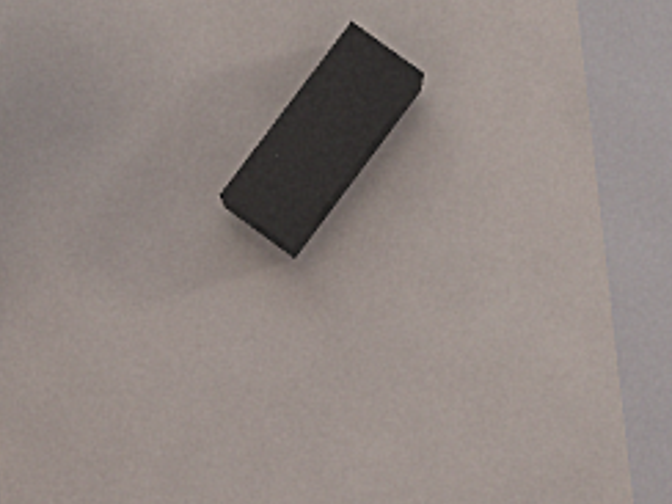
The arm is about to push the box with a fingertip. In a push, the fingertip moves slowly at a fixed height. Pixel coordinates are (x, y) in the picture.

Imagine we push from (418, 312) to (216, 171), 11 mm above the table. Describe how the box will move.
It slides, and turns clockwise by about 55° (seen from above).
